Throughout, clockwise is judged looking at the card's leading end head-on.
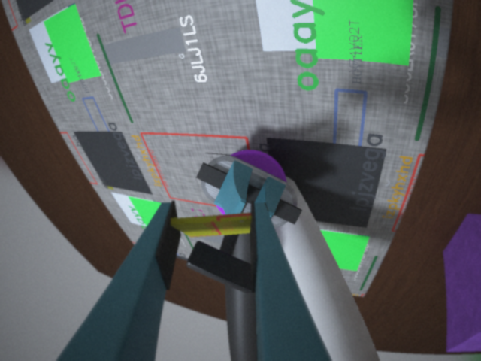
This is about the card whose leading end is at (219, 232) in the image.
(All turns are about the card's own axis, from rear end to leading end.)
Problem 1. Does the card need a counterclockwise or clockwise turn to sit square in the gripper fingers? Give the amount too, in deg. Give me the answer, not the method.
5 degrees counterclockwise
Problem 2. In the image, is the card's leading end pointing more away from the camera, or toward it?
away
